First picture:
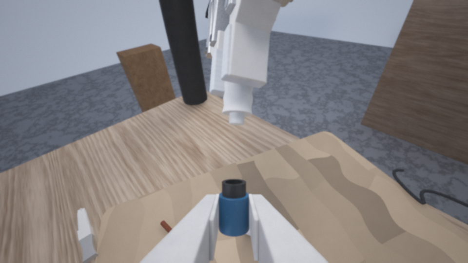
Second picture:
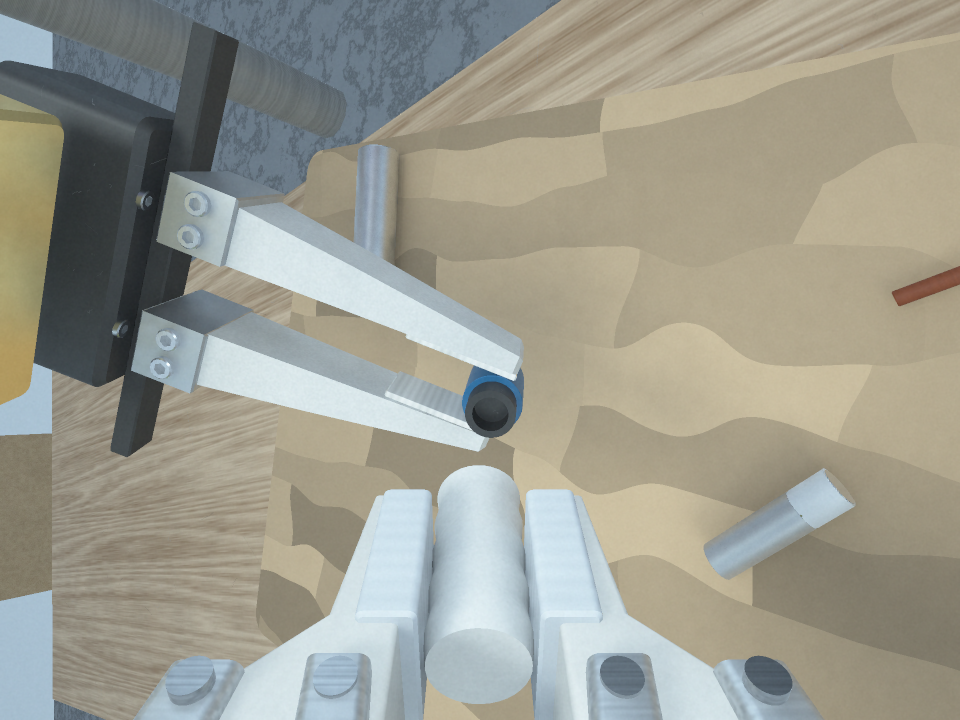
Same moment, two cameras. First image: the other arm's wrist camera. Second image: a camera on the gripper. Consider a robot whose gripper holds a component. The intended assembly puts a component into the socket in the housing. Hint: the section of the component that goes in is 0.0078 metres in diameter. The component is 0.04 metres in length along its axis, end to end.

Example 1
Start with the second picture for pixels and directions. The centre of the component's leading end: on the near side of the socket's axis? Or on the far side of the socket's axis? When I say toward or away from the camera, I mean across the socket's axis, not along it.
Far side
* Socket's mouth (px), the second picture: (490, 414)
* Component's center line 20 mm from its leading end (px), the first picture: (238, 86)
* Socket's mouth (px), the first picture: (233, 181)
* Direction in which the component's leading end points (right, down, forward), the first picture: [-0.06, 0.99, -0.12]
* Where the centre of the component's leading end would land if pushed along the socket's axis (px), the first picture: (236, 181)
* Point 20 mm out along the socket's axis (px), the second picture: (483, 452)

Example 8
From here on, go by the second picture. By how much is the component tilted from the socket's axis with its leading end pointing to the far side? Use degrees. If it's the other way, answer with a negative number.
-5

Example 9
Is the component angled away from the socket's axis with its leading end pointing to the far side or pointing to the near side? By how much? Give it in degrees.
Near side, 5°
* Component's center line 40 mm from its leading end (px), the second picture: (478, 664)
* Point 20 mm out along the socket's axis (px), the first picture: (233, 142)
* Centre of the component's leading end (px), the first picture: (236, 124)
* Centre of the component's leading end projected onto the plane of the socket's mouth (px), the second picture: (490, 420)
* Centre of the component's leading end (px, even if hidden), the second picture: (478, 482)

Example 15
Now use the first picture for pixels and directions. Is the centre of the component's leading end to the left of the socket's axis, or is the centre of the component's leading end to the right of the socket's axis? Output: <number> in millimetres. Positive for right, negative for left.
+1.3

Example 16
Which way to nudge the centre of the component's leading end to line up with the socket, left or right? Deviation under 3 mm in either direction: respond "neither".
neither

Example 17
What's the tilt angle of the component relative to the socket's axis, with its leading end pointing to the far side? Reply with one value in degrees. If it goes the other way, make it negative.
-7

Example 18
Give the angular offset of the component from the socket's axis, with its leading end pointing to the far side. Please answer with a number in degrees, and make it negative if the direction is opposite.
-7

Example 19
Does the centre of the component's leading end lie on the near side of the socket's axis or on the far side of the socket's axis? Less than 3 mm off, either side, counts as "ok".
ok
